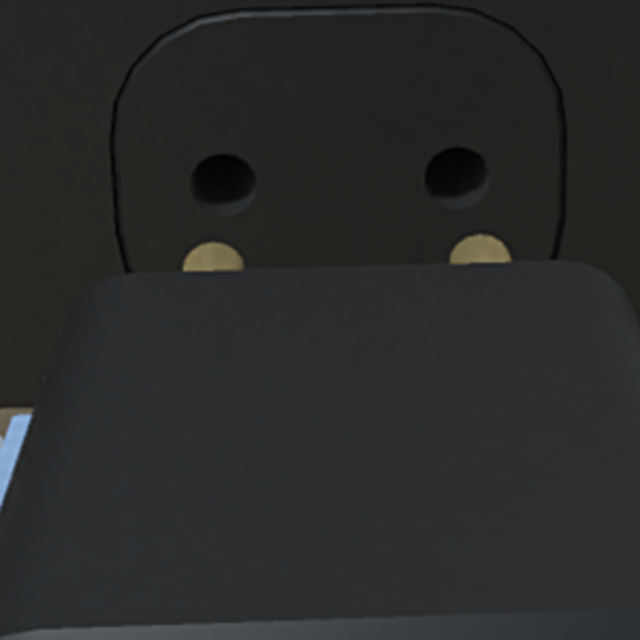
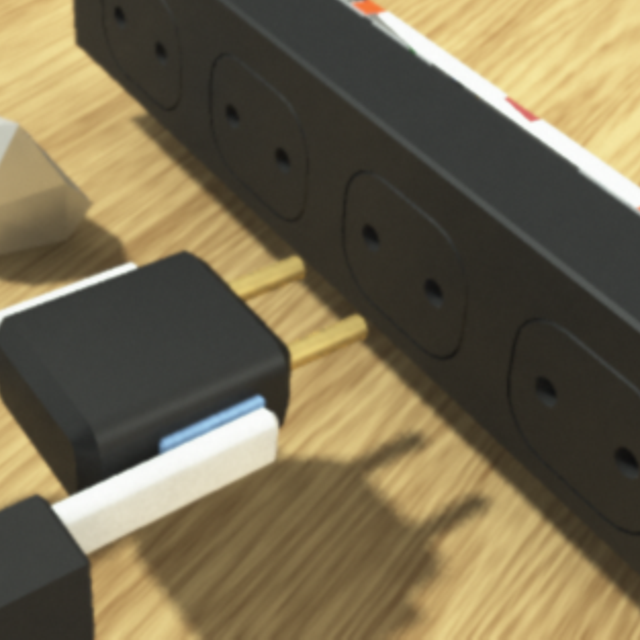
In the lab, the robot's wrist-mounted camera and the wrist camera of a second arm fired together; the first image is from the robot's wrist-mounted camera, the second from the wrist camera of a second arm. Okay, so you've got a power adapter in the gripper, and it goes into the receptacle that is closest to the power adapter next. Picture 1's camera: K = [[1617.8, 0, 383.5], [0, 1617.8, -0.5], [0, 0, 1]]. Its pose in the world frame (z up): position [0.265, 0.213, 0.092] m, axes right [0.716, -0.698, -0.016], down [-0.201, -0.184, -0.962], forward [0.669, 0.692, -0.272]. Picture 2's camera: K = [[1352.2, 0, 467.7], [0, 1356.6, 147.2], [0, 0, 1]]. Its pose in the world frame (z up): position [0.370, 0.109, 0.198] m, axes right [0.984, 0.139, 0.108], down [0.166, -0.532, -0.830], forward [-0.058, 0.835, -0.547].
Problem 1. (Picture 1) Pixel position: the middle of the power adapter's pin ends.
(347, 264)
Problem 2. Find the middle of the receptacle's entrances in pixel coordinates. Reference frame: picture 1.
(340, 181)
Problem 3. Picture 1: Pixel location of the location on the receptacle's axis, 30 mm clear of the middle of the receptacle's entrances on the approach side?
(346, 360)
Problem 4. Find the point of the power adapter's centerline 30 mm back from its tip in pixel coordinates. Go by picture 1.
(353, 502)
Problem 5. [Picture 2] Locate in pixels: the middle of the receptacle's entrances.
(401, 264)
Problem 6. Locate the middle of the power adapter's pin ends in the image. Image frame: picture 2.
(330, 295)
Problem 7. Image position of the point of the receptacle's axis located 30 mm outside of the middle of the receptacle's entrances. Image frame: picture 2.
(262, 323)
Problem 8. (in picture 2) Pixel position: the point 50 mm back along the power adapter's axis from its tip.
(64, 406)
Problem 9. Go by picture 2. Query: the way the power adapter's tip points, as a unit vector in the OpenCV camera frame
[0.77, -0.28, 0.58]
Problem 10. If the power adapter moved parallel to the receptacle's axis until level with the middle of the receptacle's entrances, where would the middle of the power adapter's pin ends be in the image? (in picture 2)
(402, 264)
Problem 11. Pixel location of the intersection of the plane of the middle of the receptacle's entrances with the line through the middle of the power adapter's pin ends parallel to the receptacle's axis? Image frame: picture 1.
(344, 179)
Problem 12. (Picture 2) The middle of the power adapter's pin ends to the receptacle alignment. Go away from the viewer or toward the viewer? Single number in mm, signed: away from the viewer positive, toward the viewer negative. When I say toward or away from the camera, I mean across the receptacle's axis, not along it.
0.3
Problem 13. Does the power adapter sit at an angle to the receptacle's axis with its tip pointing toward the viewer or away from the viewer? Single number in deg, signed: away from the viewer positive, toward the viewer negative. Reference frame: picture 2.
0
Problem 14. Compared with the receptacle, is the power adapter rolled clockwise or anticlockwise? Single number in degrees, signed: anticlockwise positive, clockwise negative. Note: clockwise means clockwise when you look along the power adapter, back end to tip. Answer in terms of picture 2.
0
